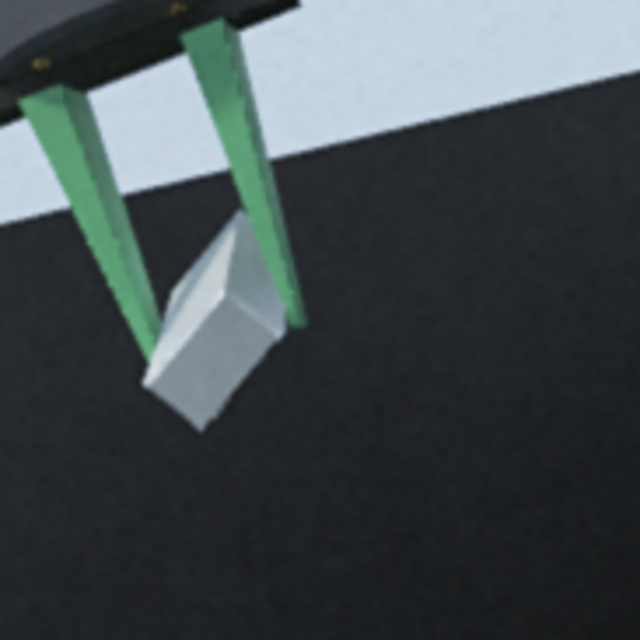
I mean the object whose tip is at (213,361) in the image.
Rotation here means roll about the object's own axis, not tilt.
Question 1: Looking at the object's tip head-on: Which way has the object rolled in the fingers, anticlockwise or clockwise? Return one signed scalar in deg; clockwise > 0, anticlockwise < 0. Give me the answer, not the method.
-29
